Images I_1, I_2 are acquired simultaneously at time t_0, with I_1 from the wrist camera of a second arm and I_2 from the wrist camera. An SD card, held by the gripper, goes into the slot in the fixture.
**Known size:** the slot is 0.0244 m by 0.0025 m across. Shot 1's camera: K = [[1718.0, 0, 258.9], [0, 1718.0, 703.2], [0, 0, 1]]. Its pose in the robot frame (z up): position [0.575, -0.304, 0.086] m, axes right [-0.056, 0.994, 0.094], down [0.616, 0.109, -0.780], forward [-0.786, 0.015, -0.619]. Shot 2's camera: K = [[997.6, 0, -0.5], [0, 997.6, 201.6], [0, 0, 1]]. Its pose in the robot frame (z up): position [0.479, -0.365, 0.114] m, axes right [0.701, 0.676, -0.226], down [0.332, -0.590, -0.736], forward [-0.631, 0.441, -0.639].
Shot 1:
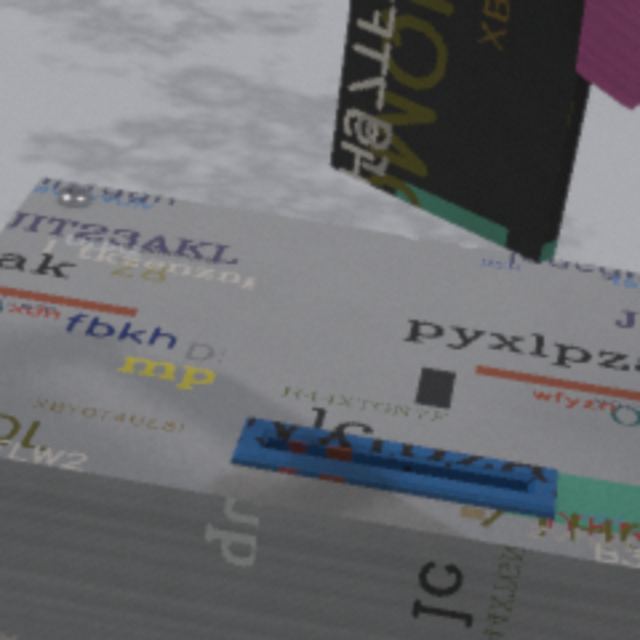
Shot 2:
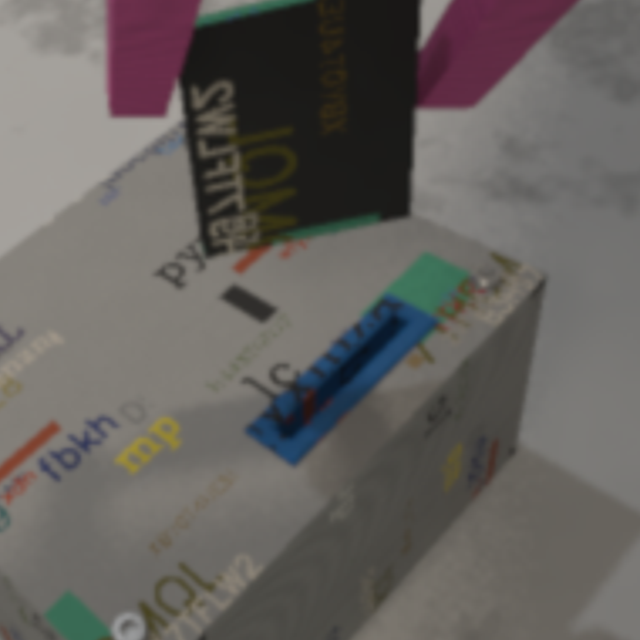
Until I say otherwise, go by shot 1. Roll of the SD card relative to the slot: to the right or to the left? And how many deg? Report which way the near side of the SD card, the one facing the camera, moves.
Left, 36°
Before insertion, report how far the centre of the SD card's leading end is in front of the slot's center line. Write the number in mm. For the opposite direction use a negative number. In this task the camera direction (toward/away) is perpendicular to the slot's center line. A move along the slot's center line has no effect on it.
-5.2
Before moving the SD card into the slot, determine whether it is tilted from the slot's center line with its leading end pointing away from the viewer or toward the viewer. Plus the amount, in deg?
0°
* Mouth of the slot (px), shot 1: (397, 460)
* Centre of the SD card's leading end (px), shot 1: (437, 211)
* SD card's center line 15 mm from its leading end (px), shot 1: (466, 34)
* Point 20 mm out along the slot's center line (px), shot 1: (431, 255)
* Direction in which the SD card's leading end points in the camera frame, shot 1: [-0.09, 0.78, 0.62]
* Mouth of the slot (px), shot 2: (344, 371)
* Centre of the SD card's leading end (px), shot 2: (304, 233)
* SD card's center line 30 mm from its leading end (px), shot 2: (294, 15)
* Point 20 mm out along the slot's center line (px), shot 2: (343, 262)
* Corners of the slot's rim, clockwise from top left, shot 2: (274, 425), (393, 310), (409, 319), (290, 436)
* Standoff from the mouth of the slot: 21.8 mm
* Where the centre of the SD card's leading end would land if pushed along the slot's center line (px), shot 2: (309, 352)
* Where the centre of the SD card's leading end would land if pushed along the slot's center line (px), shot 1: (400, 433)
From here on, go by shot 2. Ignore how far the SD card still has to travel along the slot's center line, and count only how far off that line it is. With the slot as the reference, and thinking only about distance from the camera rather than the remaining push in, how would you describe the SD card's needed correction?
Closer to the camera
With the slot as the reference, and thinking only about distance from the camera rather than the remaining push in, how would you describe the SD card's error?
Further from the camera than the target
